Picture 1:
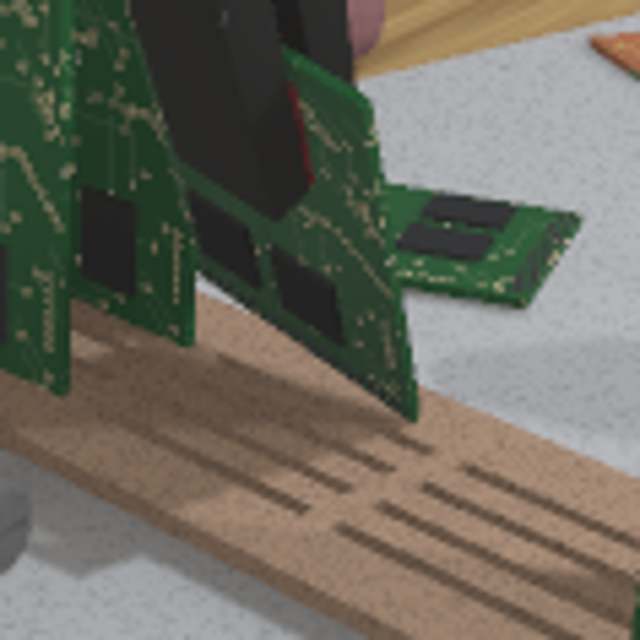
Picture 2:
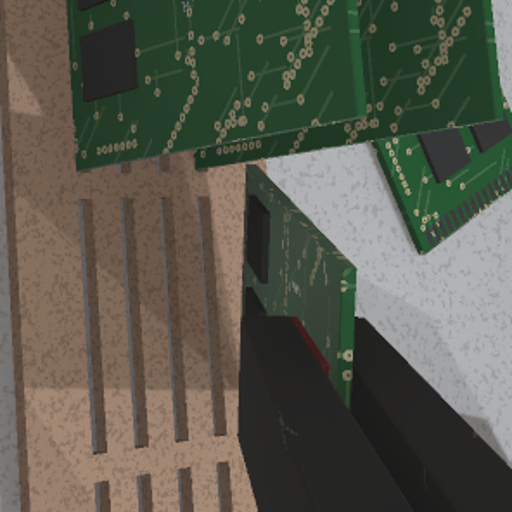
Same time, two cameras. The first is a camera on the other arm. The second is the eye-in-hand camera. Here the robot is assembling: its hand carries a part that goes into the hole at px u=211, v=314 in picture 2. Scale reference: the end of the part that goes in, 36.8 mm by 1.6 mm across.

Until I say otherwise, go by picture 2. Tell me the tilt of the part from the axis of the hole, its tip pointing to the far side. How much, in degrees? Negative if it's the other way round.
31

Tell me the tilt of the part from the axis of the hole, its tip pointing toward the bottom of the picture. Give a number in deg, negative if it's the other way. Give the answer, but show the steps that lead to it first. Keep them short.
Tip at (246, 278)
10 mm back along its center line: (257, 295)
If it were straight, that would be at (289, 277)
The difference has a component of 18.4 px toward the bottom of the picture
At about 6.72 px/mm, that's 18.4 / 6.72 = 2.7 mm
Its rear end leans asin(2.7 / 10) = 16° that way, so its tip points toward the top of the picture
Answer: -16

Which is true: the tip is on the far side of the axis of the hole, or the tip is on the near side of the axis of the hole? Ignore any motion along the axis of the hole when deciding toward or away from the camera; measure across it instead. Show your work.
Picture 2: tip at (246, 278), hole at (211, 314)
Picture 1: tip at (309, 345), hole at (319, 402)
Let g be the gap along the axis, d the offset away from picture 2's camera, and s the offset downward in picture 2
s ≈ -5.6 mm
In picture 2 it looks 5.6 mm out along the axis: 0.61 g + 0.79 d + 0.02 s = 5.6
In picture 1 it looks 7.2 mm out along the axis: 0.9 g + 0.32 d - 0.3 s = 7.2
Solving: g = 4.9 mm, d = 3.4 mm
Answer: Far side
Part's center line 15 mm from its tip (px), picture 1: (294, 281)
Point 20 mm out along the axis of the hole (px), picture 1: (327, 257)
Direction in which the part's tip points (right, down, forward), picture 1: [0.15, 0.53, 0.83]
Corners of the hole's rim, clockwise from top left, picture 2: (196, 196), (209, 196), (227, 435), (214, 437)
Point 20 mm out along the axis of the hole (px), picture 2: (296, 315)
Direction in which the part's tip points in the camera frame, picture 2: [0.01, -0.12, 0.99]
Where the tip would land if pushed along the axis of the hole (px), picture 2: (227, 279)
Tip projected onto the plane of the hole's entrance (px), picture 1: (307, 380)
